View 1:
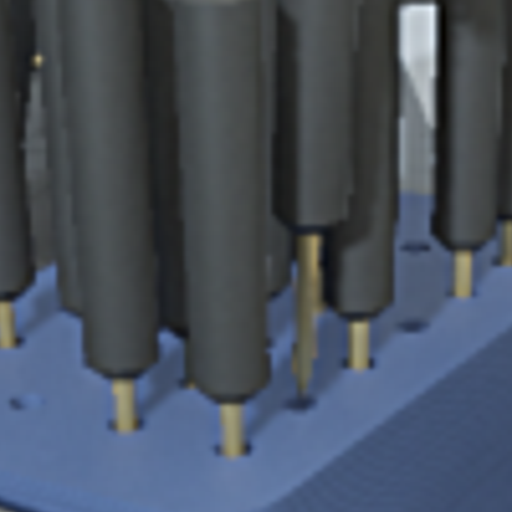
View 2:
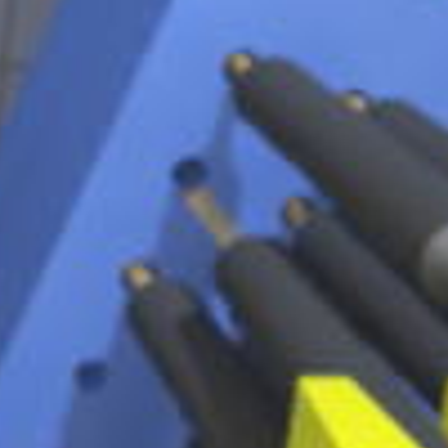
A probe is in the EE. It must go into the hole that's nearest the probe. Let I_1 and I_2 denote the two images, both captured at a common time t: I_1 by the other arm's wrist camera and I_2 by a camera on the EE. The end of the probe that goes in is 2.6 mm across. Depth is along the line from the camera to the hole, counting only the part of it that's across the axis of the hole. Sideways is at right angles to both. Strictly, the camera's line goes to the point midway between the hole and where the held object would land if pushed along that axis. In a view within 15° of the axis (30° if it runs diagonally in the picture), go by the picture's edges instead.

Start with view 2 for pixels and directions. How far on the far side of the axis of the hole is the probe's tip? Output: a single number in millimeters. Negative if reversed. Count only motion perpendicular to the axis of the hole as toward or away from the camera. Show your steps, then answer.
View 2: tip at [188, 185], hole at [189, 174]
View 1: tip at [301, 398], hole at [299, 404]
Let g be the gap along the axis, d the offset away from view 2's camera, and s the offset to the right in view 2
s ≈ -1.0 mm
In view 2 it looks 1.1 mm out along the axis: 0.52 g + 0.86 d = 1.1
In view 1 it looks 0.7 mm out along the axis: 0.92 g + 0.33 d - 0.2 s = 0.7
Solving: g = 0.1 mm, d = 1.2 mm
=> 1.2
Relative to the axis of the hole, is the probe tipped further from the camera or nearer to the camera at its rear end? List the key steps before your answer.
If it were straight, the probe would be seen about 31° from end-on
It's seen about 28° from end-on
Its rear end leans 31 - 28 = 3° nearer to the camera, so its tip points further from the camera
=> nearer
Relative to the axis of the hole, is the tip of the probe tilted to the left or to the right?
right
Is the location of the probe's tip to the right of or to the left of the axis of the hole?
left
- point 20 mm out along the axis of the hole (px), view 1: [296, 247]
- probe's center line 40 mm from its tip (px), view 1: [315, 74]
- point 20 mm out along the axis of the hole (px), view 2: [253, 247]
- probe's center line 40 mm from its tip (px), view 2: [311, 347]
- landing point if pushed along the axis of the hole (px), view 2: [188, 185]
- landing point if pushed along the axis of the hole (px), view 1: [301, 399]
